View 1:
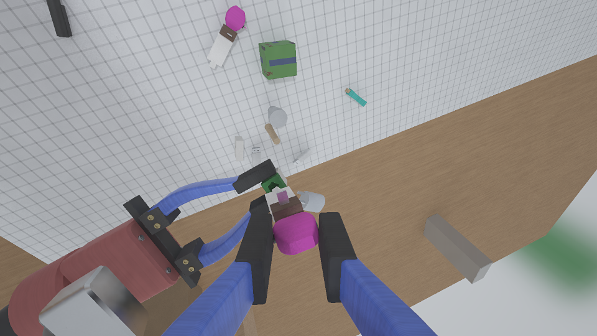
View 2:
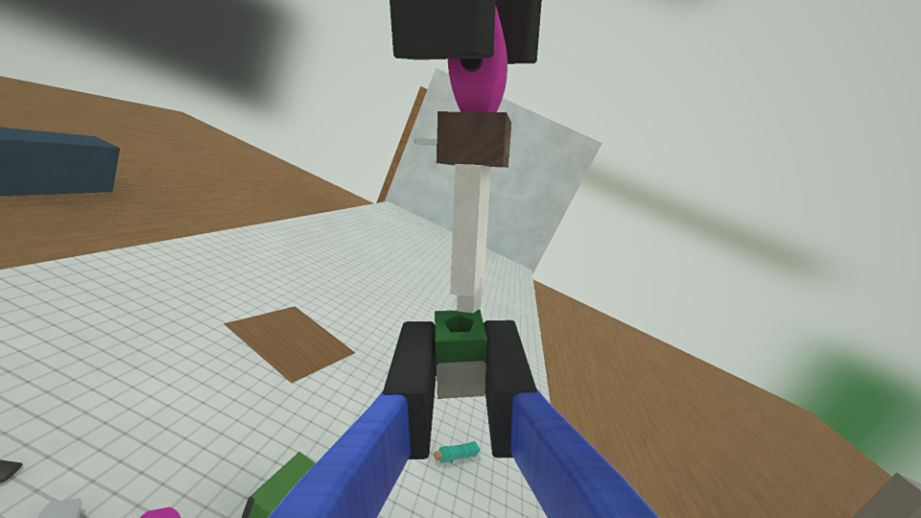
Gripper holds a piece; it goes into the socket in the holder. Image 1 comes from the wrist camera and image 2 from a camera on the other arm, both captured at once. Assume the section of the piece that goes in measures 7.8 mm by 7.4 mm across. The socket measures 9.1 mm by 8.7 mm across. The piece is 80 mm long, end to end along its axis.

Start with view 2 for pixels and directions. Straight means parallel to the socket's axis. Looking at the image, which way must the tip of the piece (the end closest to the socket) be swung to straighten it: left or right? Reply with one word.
right
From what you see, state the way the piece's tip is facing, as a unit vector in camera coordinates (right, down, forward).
[-0.04, 0.97, 0.23]
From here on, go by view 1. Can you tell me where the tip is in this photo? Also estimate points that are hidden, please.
[276, 191]
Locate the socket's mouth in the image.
[273, 187]
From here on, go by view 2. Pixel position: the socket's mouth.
[459, 323]
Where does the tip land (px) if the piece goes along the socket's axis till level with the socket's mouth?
[467, 320]
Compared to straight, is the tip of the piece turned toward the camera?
Yes
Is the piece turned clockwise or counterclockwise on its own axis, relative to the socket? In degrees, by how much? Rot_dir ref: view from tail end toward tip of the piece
16.8 deg clockwise
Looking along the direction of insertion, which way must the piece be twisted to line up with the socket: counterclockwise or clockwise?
counterclockwise
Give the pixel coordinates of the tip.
[467, 308]
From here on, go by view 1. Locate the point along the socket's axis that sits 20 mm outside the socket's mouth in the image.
[271, 197]
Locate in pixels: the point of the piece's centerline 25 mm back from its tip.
[282, 202]
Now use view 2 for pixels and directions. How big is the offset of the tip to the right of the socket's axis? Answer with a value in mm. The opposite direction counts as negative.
2.4
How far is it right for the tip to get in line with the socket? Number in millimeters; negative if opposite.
-2.4
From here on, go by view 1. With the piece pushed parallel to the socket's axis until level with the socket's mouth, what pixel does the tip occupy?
[277, 189]
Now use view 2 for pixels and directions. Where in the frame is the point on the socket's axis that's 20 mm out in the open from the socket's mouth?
[459, 264]
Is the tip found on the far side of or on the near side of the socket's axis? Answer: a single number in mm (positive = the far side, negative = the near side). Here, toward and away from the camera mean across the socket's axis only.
1.8
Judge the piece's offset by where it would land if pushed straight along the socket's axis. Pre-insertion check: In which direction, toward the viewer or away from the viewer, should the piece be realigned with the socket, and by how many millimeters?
Toward the viewer, 1.8 mm
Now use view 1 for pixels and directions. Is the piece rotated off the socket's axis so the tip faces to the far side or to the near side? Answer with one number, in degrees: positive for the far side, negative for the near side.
6.2
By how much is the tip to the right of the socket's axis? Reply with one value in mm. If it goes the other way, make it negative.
2.9
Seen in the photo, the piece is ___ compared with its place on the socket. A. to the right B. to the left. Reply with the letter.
A
